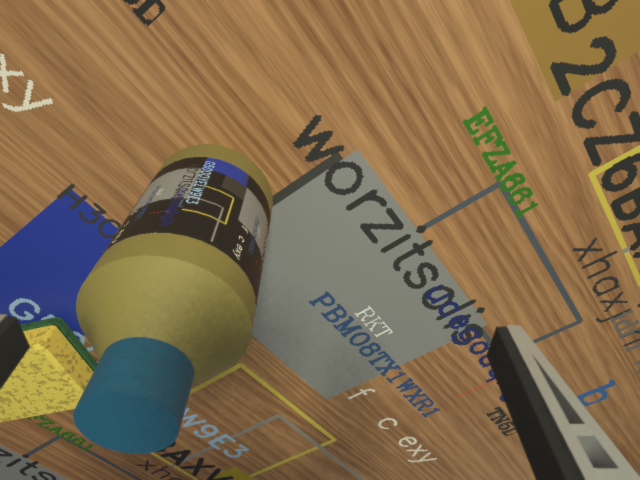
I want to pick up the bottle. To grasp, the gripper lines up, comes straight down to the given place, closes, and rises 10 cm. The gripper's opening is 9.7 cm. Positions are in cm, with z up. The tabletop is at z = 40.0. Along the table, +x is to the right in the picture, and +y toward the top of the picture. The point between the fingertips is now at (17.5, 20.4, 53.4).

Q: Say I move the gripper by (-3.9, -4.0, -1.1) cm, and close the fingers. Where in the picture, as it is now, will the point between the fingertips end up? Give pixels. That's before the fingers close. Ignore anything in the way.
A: (135, 410)

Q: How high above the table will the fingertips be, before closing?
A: 12.3 cm

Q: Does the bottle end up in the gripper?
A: Yes

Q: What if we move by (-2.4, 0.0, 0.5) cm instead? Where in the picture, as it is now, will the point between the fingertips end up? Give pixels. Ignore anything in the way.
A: (135, 352)

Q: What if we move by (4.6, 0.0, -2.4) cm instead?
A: (453, 264)
